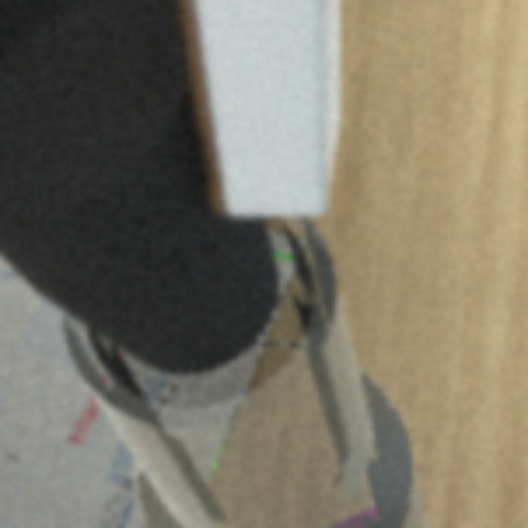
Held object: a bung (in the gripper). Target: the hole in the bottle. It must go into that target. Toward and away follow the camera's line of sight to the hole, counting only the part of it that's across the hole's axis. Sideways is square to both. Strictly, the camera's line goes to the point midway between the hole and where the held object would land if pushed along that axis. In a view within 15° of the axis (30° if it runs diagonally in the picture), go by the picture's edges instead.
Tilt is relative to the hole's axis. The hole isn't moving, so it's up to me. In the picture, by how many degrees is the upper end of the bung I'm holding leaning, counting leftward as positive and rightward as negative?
6°
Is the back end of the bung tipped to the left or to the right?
left
